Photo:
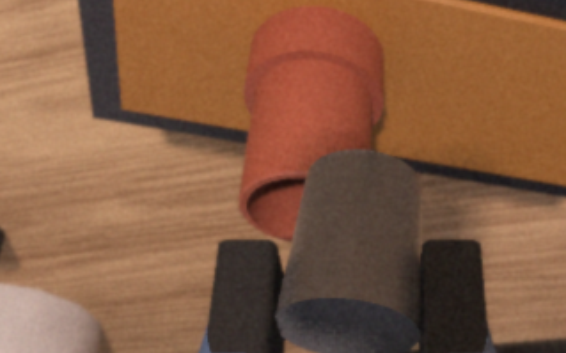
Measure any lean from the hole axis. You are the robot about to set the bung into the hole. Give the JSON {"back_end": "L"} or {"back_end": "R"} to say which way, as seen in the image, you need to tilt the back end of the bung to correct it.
{"back_end": "R"}
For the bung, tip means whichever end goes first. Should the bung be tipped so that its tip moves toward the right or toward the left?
Its tip should move toward the left.
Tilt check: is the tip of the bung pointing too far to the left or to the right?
right
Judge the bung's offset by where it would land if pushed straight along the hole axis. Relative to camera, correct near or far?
Far
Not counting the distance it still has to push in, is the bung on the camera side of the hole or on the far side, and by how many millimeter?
On the camera side, 16.2 mm.
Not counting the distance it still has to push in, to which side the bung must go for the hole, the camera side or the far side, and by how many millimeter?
To the far side, 16.2 mm.
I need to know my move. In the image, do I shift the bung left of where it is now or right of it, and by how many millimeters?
Left of it, 9.1 mm
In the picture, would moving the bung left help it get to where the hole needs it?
Yes
